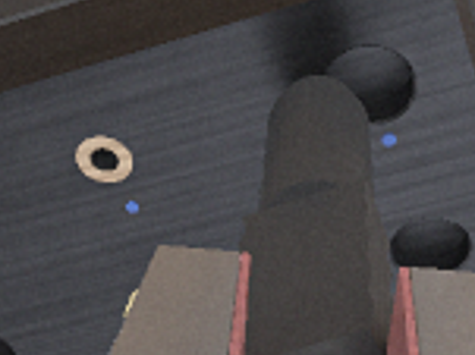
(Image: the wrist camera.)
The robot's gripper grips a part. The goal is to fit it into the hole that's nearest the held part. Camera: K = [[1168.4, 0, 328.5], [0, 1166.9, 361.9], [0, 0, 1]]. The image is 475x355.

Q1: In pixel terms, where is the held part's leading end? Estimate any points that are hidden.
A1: (318, 114)

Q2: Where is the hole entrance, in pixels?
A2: (369, 87)

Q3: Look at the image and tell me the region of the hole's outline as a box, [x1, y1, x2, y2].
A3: [324, 48, 414, 123]

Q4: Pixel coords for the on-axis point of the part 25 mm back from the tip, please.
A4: (317, 189)

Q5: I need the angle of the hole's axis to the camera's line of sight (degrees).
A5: 35

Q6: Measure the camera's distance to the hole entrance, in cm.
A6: 17.6 cm

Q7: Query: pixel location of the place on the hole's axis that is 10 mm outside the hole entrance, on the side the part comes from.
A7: (369, 128)

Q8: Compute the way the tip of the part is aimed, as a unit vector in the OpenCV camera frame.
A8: [0.00, -0.56, 0.83]

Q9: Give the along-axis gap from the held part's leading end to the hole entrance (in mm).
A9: 3.9

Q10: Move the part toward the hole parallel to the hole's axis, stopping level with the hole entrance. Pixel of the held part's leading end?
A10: (319, 98)

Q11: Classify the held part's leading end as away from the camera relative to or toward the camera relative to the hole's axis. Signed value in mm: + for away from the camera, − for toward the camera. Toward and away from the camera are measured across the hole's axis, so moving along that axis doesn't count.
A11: 2.2

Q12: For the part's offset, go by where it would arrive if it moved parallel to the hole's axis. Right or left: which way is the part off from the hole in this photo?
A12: It's off to the left.

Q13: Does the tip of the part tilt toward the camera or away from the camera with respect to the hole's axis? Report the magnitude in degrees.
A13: 14° away
